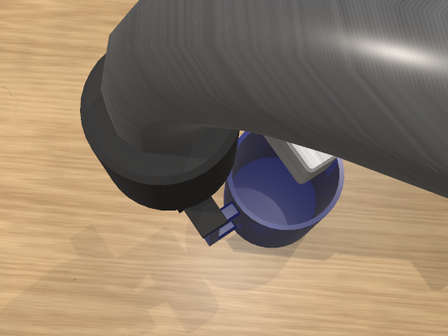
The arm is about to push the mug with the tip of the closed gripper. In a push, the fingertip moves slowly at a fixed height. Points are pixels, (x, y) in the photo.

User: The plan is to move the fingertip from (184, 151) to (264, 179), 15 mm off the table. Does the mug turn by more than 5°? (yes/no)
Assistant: yes
